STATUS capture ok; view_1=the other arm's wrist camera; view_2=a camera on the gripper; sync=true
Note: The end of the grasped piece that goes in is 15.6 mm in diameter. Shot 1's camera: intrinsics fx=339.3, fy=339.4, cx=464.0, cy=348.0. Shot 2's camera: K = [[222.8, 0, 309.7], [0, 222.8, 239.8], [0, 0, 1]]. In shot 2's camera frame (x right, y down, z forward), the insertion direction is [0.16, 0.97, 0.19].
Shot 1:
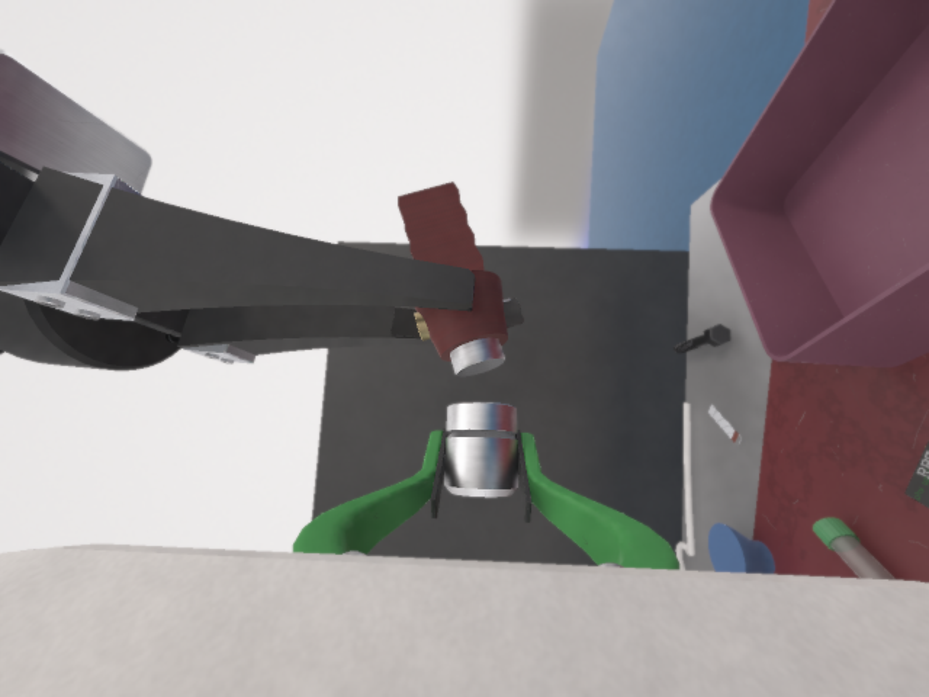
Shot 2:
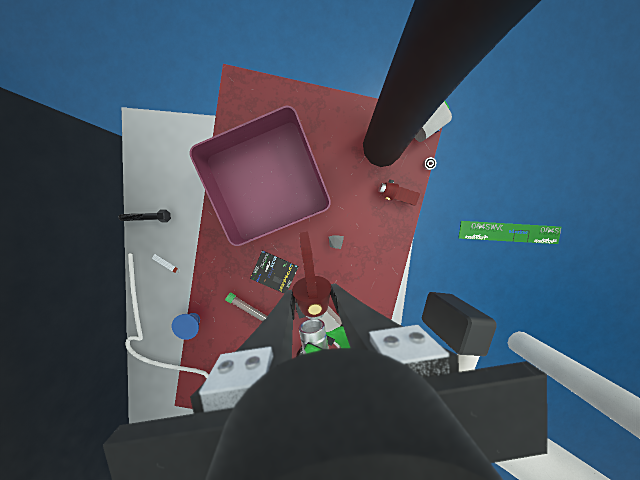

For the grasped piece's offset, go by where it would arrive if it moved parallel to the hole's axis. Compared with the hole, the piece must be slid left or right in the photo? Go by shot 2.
Left
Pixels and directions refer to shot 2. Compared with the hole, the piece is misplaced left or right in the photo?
Right
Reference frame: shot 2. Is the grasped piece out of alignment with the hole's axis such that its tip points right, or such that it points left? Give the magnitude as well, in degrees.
Left, 1 deg
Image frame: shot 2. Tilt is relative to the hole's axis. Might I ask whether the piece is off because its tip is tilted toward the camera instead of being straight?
No
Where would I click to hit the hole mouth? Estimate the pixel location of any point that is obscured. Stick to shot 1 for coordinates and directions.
[482, 407]
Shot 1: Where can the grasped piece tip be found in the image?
[480, 368]
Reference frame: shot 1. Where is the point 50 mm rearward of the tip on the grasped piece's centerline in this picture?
[438, 231]
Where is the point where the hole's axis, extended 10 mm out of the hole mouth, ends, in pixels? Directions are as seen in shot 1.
[482, 374]
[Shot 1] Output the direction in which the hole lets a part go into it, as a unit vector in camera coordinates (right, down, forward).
[-0.03, 0.95, -0.31]
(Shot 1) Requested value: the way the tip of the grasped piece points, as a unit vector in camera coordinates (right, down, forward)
[0.28, 0.92, -0.29]
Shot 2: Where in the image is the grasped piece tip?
[315, 312]
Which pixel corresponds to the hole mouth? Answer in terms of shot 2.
[311, 325]
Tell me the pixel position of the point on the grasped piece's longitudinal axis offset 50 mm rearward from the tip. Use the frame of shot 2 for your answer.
[307, 259]
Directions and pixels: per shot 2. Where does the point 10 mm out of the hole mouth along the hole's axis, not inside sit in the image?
[309, 314]
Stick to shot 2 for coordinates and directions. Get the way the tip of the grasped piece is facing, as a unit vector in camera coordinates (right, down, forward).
[0.11, 0.87, 0.48]
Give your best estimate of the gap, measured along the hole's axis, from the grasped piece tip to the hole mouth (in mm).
11 mm
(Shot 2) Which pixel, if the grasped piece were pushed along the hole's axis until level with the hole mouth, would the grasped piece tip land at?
[317, 325]
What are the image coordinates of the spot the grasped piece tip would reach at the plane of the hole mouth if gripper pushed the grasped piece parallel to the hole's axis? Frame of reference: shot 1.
[480, 405]
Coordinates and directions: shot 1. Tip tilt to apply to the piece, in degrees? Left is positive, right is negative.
+18°
